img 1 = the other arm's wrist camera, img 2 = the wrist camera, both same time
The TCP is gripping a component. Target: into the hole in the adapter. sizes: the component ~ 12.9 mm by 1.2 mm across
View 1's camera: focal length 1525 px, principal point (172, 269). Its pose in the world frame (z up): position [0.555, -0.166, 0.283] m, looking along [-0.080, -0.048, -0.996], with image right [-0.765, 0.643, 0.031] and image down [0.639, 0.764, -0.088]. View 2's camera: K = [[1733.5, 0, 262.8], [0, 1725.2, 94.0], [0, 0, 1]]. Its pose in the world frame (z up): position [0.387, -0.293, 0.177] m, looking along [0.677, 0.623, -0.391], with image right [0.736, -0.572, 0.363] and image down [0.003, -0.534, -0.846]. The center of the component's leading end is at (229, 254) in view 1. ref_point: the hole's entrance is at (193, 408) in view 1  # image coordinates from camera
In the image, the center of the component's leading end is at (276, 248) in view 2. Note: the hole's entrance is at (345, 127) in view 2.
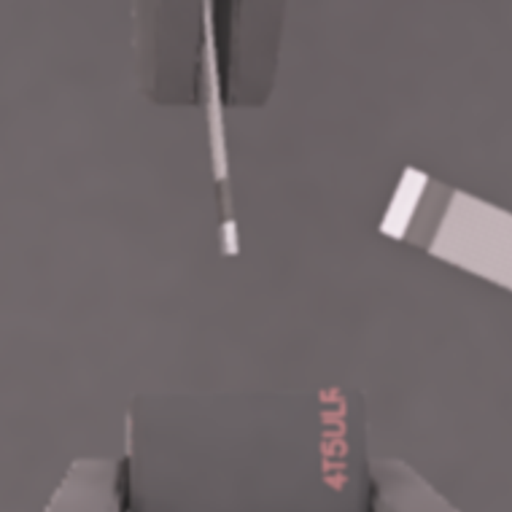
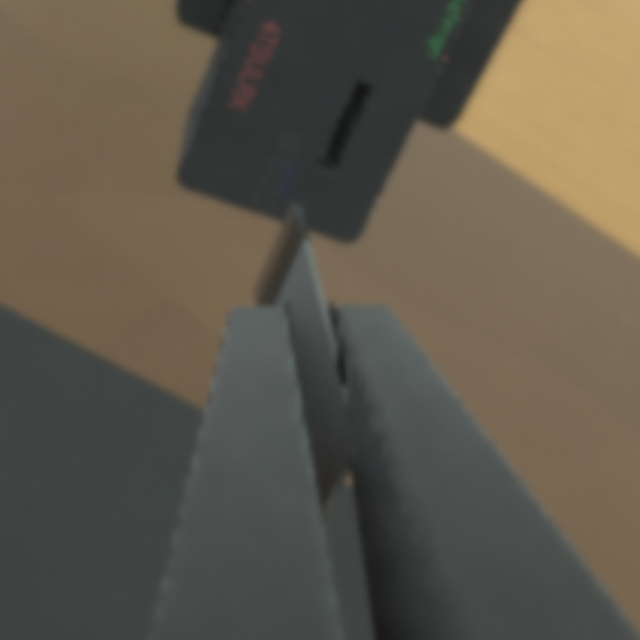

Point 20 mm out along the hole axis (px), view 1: (190, 253)
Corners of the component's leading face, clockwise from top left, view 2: (292, 201), (301, 204), (261, 293), (253, 291)
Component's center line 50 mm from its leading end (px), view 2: (330, 487)
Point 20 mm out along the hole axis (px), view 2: (343, 209)
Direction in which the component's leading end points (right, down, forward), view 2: [-0.09, -0.37, 0.92]
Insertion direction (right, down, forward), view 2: [0.05, -0.48, 0.88]
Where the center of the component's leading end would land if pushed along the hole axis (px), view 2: (284, 159)
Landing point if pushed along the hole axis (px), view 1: (232, 412)
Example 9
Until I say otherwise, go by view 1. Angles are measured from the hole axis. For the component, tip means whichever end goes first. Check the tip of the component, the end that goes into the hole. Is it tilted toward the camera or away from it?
Away from it
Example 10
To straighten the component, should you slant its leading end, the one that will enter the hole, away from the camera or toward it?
toward
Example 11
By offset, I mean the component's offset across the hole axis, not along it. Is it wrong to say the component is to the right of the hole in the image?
No
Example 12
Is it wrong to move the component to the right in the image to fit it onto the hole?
Yes
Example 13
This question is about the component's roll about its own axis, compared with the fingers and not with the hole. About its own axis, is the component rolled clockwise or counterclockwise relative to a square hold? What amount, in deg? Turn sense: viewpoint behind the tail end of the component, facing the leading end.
Clockwise, 22°
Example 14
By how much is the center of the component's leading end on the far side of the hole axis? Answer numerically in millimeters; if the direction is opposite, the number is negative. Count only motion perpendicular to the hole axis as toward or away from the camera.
+8.0
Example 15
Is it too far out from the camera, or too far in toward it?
Too far out from the camera, 8.0 mm.
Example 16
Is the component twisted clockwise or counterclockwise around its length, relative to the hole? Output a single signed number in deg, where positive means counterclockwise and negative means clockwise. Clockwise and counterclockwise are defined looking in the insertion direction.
-1
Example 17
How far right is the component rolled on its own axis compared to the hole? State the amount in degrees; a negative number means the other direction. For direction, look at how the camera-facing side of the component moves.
-1
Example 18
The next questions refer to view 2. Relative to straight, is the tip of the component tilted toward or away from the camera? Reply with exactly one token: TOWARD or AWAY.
AWAY
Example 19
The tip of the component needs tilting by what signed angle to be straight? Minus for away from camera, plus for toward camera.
+7°
